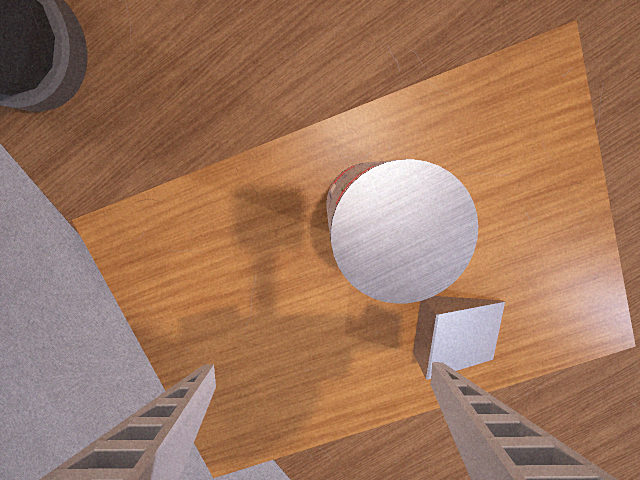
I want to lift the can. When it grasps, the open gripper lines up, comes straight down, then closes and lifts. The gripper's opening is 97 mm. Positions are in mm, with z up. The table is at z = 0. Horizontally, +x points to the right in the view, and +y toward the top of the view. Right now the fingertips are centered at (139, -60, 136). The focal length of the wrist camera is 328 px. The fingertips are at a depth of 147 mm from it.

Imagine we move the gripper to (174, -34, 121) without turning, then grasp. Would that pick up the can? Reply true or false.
false

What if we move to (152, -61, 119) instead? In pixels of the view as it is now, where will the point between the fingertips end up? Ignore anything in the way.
(348, 356)

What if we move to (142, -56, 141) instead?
(330, 373)

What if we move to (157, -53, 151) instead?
(369, 382)

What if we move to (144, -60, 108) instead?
(332, 342)
